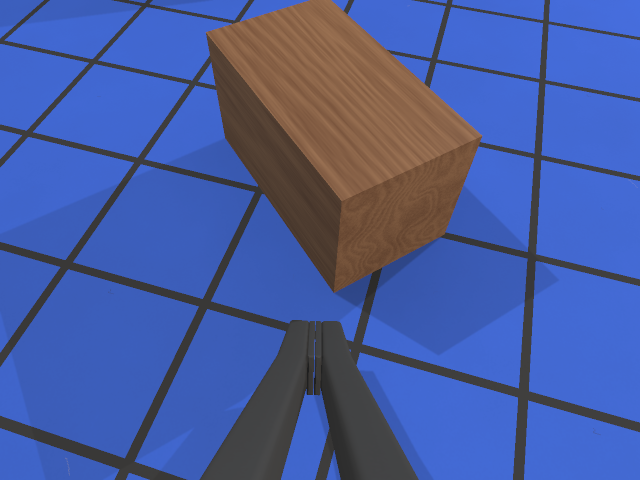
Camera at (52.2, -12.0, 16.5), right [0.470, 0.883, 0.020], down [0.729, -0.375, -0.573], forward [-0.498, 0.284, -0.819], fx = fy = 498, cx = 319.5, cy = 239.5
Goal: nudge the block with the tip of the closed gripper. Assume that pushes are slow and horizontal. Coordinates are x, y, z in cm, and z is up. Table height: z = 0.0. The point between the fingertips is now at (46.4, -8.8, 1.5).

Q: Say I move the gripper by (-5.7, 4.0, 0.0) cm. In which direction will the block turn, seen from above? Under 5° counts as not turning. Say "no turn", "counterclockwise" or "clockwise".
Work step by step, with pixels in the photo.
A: The push goes from (315, 337) to (338, 177).
In the photo, it goes mostly up.
The center of mass is at (329, 137). Projected to the push's height, it's at (328, 158).
The push's line passes right of the center of mass.
Pushing up, right of the center of mass, turns it counterclockwise.
Answer: counterclockwise
